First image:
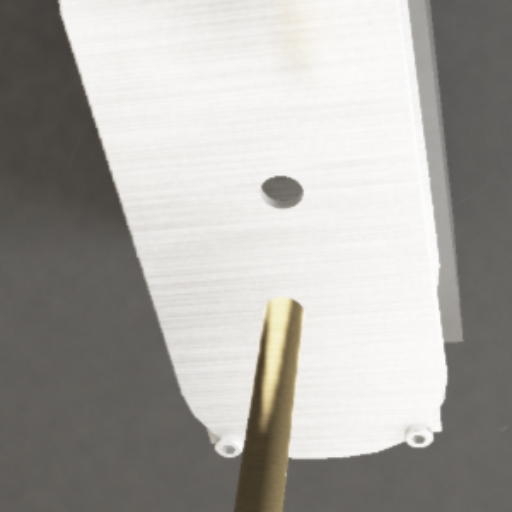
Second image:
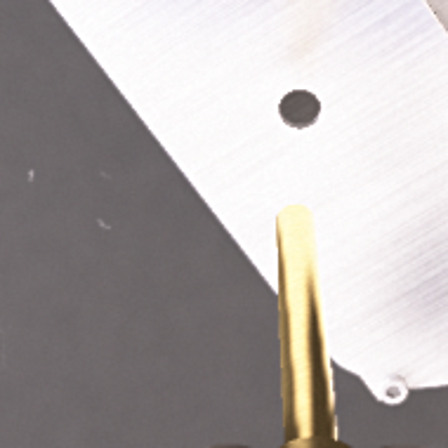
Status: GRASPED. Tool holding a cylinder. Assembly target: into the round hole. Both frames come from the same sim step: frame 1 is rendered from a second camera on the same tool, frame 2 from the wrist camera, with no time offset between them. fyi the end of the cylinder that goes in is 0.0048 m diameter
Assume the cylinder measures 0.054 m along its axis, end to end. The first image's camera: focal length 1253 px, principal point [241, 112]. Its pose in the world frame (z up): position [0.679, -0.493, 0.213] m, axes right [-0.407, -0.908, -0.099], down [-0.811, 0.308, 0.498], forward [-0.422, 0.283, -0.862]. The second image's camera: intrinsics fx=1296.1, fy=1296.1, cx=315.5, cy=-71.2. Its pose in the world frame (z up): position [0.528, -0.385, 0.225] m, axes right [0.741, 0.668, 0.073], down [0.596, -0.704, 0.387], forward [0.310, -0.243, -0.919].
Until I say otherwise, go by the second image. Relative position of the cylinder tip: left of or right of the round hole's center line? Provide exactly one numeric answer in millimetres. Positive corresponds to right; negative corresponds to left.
0
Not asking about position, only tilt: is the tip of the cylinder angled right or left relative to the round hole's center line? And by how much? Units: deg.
Left, 3°
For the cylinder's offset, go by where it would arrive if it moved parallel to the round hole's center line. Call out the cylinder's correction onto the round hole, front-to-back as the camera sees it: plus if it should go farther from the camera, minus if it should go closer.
-3 mm
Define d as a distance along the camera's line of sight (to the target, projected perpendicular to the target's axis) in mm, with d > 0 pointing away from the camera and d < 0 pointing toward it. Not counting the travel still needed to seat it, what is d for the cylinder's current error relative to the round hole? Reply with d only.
3
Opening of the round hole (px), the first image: [281, 192]
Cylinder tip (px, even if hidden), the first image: [284, 308]
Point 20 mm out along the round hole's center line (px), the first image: [273, 299]
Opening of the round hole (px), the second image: [299, 109]
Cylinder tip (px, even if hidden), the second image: [295, 219]
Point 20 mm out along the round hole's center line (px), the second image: [297, 177]
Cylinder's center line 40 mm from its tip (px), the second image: [311, 441]
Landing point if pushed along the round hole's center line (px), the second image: [298, 131]
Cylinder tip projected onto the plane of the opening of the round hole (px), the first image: [293, 176]
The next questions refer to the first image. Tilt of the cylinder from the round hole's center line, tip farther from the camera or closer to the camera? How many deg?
Farther, 1°
